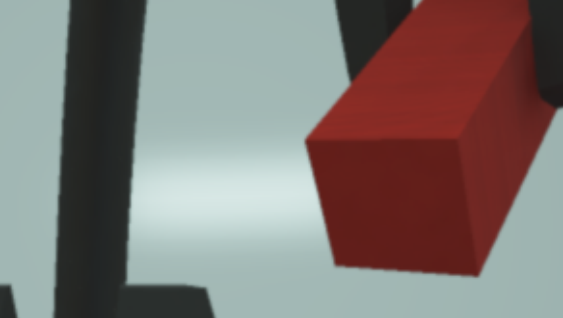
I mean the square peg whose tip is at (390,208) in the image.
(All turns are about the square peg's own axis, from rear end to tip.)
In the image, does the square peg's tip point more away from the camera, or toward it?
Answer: toward
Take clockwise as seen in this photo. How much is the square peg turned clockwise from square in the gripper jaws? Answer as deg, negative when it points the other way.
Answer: +13
